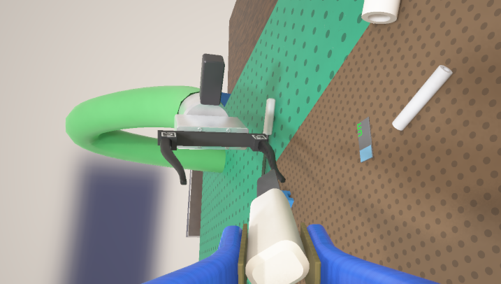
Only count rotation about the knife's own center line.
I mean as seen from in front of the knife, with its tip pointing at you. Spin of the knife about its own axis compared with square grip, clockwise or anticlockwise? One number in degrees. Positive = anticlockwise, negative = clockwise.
-32
